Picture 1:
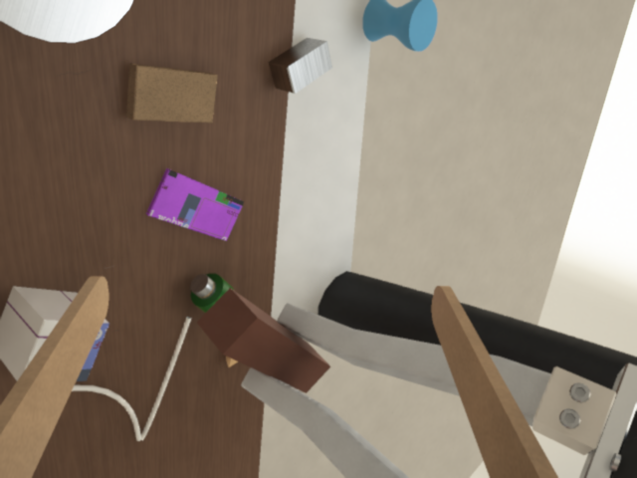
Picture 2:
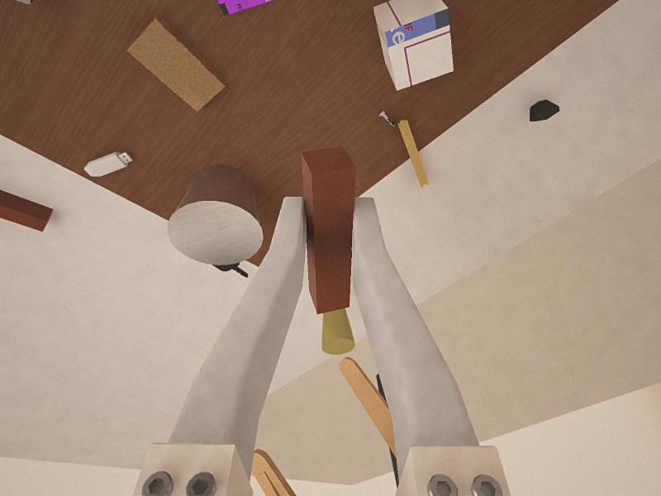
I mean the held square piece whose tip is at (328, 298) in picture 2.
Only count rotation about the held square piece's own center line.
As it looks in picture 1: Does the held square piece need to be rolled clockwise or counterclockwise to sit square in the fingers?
counterclockwise

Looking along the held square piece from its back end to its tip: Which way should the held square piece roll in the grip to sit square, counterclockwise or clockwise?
clockwise

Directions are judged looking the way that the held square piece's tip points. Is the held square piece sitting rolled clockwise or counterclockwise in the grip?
counterclockwise
